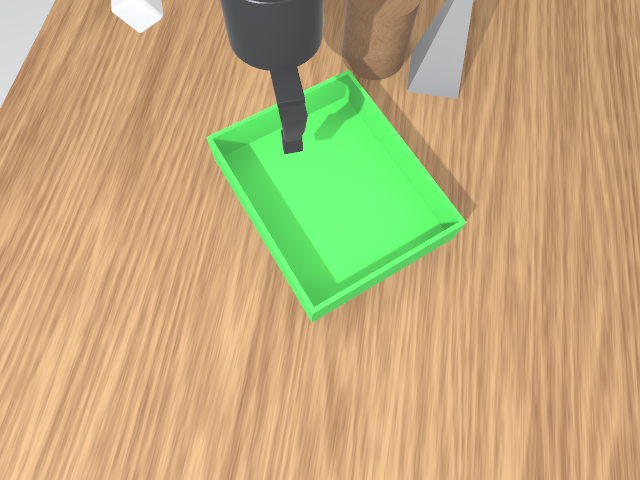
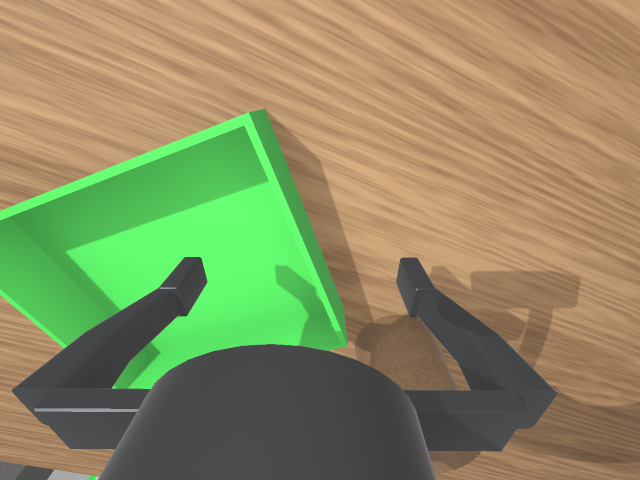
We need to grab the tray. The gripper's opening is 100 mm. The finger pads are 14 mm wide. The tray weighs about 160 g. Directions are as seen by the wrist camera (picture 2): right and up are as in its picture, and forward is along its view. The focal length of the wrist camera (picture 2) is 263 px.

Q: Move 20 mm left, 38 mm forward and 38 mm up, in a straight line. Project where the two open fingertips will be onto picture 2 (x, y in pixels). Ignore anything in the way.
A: (200, 206) and (351, 206)

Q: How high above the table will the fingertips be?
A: -4 mm

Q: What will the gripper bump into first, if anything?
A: The tray

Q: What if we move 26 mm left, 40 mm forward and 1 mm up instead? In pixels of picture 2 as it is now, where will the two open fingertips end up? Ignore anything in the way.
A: (191, 261) and (340, 261)

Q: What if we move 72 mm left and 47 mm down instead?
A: (65, 360) and (257, 361)
